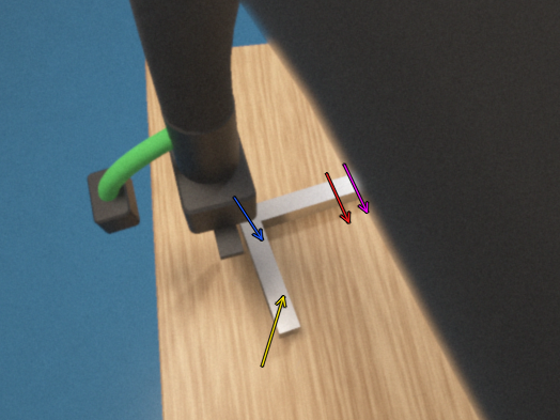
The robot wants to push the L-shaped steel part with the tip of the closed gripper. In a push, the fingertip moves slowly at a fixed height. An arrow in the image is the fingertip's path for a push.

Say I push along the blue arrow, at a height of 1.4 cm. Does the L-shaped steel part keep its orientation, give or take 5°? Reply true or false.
false
